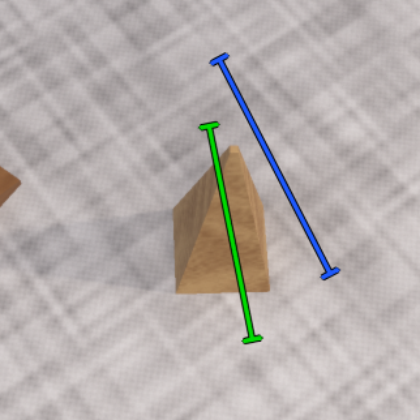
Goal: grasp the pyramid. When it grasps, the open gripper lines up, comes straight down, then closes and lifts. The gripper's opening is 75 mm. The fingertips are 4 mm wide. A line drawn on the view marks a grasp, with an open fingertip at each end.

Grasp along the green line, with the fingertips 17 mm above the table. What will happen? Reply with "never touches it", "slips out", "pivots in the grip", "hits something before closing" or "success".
success
